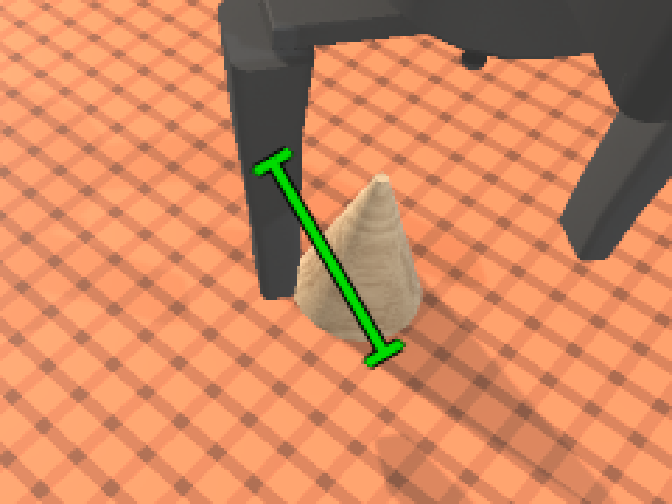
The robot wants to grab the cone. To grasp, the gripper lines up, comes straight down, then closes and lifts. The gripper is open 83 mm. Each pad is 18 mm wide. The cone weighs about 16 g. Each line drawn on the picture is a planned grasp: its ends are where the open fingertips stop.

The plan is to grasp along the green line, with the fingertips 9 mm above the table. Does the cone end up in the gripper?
Yes.
